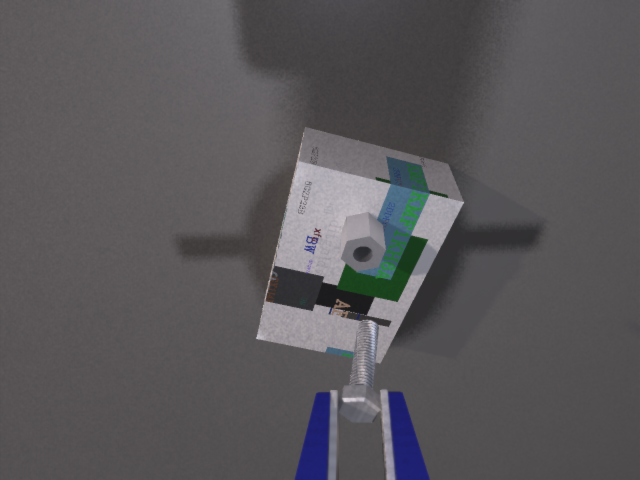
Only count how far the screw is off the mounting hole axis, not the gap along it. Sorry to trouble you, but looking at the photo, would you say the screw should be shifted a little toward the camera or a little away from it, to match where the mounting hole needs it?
away
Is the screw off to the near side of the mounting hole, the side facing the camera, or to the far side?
near
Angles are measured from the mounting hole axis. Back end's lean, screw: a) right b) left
b
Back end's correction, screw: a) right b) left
a
